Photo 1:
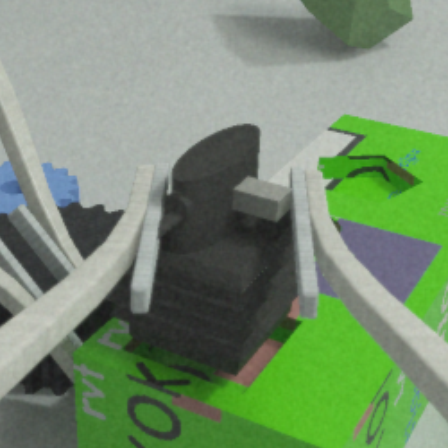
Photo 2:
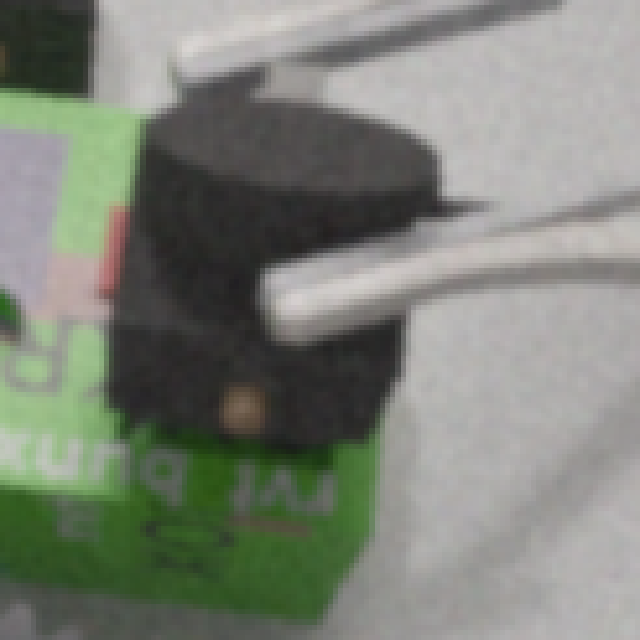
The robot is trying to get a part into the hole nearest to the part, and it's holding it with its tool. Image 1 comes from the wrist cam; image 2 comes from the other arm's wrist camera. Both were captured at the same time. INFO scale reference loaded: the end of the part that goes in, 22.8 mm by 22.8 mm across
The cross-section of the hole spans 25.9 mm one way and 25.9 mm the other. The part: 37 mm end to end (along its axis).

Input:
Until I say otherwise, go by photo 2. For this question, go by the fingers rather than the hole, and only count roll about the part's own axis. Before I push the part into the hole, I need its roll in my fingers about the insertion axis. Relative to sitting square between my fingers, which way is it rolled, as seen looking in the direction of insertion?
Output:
Clockwise
